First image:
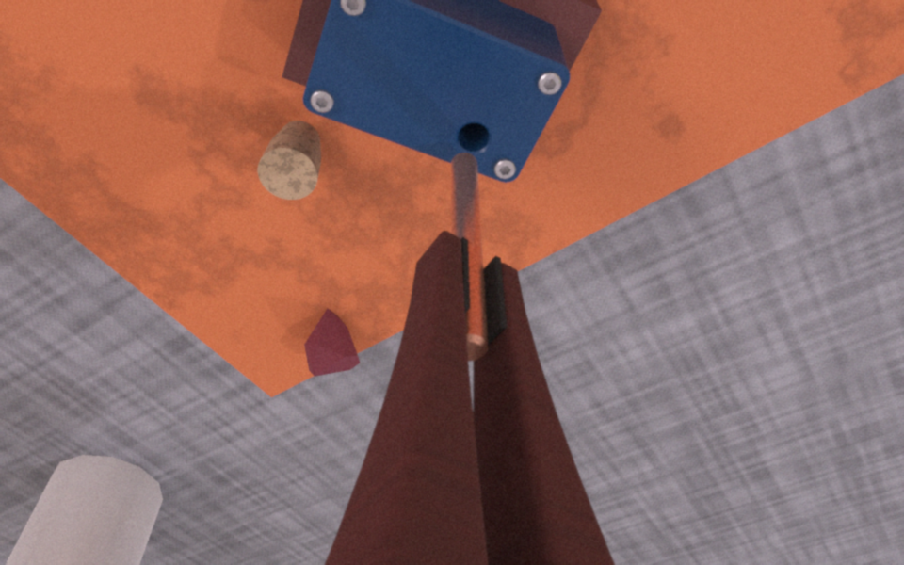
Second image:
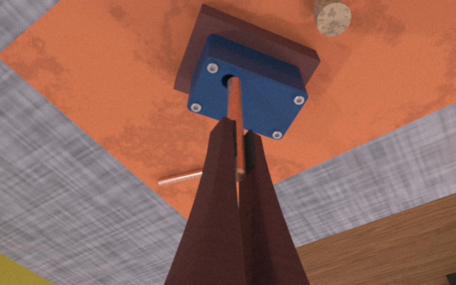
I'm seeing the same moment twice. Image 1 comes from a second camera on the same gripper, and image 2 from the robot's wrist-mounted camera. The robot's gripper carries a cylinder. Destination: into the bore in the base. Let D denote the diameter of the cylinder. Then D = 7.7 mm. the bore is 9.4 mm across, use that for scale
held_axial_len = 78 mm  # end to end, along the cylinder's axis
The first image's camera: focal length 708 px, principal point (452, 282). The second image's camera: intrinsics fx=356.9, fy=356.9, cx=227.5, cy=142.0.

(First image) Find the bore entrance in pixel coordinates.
(473, 138)
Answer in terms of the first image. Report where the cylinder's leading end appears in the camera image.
(464, 162)
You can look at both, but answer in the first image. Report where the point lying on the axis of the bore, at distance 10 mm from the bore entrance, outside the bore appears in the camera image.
(474, 155)
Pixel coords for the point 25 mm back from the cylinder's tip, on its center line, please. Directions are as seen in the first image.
(465, 209)
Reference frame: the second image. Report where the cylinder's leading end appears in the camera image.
(234, 81)
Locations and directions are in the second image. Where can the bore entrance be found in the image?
(229, 81)
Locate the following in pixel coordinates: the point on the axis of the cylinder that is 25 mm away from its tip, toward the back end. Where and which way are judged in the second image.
(234, 105)
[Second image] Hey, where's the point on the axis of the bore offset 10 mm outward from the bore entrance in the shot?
(229, 90)
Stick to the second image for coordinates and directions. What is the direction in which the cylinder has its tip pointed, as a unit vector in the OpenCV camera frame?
[0.00, -0.63, 0.78]
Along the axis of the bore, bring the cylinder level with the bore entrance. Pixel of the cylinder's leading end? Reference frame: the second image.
(234, 75)
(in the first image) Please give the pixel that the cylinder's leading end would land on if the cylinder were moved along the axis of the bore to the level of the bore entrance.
(463, 150)
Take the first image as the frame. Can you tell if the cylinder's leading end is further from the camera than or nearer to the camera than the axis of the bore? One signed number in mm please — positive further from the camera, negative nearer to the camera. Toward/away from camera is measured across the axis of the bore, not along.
+4
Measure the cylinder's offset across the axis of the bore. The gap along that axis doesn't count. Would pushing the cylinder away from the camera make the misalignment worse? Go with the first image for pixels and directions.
Yes
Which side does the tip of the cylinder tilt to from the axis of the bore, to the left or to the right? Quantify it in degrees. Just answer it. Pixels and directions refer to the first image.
0°
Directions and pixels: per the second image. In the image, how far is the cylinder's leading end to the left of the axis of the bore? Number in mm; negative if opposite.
-3
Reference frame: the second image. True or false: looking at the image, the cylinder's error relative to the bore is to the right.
True
